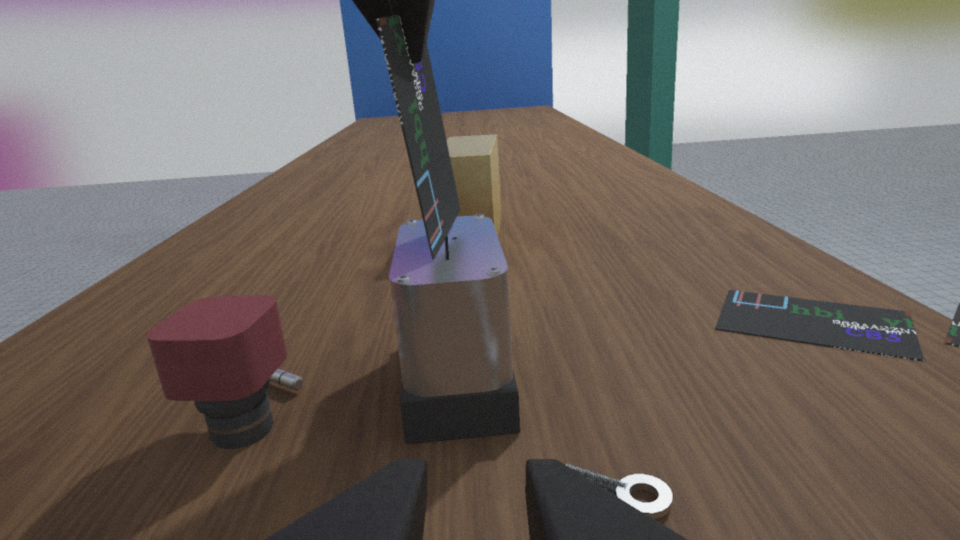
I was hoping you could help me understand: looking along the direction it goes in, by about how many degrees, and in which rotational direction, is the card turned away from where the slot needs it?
14° clockwise
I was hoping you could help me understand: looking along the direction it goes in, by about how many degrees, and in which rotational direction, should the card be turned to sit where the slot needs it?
14° counterclockwise
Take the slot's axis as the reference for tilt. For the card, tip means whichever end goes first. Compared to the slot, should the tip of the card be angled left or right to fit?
Left.
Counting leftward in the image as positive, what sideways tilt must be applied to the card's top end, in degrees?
-7°
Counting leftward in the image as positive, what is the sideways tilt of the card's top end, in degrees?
7°
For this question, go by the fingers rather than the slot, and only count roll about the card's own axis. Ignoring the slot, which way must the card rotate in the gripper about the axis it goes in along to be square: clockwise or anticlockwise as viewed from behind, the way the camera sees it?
anticlockwise
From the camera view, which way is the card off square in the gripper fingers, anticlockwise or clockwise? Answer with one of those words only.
clockwise
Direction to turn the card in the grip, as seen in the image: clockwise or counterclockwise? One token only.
counterclockwise
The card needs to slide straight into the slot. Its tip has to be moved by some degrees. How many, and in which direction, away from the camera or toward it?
4 degrees, toward the camera.
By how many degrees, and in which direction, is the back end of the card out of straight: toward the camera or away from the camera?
4°, toward the camera
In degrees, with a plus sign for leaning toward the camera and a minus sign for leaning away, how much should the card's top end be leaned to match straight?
-4°
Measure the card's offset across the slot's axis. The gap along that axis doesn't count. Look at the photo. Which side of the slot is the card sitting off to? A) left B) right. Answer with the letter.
B
